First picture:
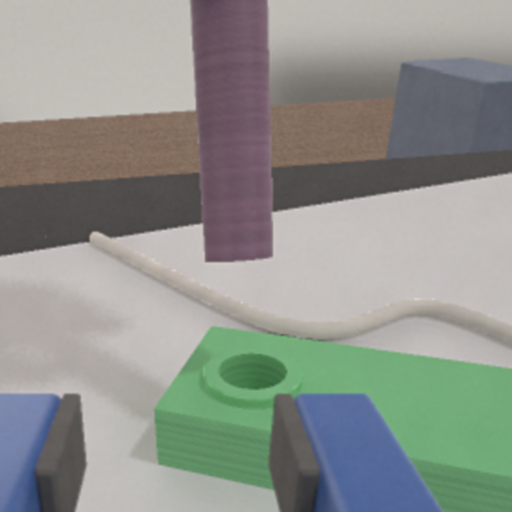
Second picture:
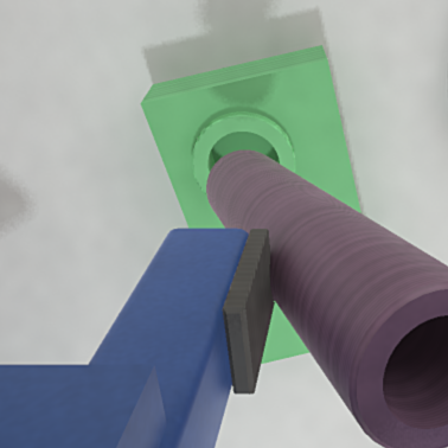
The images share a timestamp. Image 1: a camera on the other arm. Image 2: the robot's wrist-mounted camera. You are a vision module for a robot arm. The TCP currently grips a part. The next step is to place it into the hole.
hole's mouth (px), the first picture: (252, 370)
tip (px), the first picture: (238, 259)
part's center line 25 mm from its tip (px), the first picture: (234, 148)
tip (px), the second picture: (245, 188)
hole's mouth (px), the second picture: (244, 165)
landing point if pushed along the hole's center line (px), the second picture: (249, 143)
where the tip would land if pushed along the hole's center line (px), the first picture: (236, 362)

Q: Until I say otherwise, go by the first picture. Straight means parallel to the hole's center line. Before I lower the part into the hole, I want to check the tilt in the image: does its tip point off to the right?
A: Yes

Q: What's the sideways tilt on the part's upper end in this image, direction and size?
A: Left, 4°

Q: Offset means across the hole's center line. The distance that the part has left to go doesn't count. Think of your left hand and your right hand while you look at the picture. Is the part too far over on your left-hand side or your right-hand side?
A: It's too far over on the left-hand side.

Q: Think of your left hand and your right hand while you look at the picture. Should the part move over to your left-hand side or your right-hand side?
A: It should move over to the right-hand side.

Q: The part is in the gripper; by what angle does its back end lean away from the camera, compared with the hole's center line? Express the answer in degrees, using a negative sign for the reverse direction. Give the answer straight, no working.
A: 18

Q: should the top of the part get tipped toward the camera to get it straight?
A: yes

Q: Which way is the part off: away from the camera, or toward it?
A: away
